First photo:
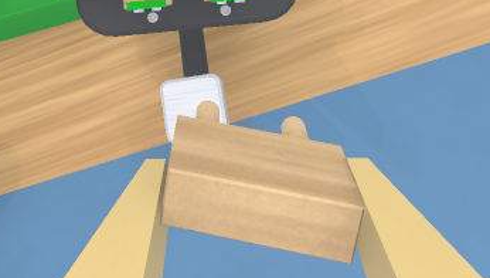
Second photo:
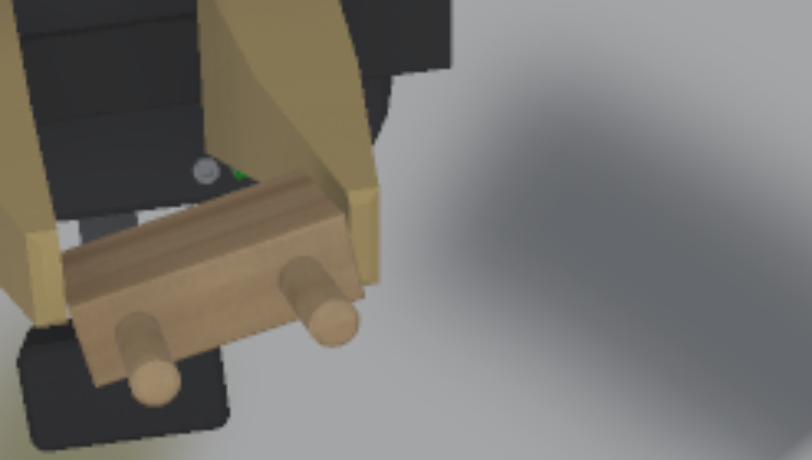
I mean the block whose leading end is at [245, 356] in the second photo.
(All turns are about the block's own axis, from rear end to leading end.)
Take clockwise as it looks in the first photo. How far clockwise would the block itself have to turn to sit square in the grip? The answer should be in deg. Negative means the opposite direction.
-12
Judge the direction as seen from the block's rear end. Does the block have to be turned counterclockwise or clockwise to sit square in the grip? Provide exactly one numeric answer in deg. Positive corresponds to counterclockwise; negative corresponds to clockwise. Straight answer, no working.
12
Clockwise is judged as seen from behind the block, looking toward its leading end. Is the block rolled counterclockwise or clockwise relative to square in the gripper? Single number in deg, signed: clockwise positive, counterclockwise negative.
12
